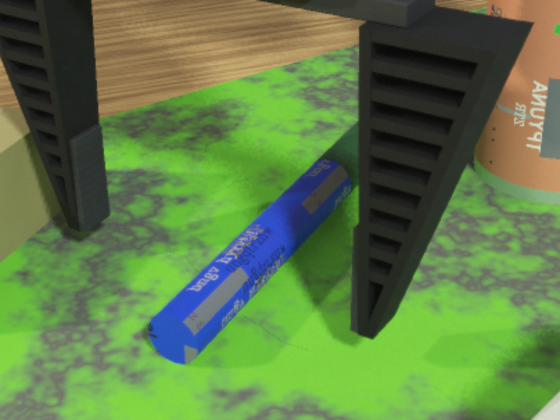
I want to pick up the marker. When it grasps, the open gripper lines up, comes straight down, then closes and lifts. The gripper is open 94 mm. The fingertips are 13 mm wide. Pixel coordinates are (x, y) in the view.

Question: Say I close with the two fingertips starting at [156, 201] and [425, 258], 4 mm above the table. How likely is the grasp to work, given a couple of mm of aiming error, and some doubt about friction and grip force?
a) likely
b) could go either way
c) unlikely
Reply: a
